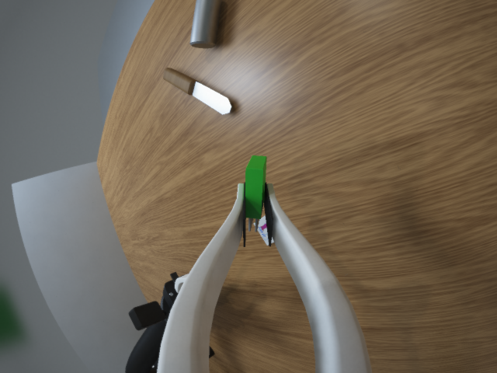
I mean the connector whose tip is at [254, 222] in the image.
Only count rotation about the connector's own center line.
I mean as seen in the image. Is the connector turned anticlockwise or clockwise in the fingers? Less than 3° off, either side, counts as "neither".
clockwise
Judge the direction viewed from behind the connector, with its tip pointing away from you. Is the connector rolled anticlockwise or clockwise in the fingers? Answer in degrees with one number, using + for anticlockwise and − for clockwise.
-9
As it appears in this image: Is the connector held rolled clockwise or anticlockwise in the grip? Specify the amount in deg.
clockwise, 9°
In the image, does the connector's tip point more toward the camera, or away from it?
away
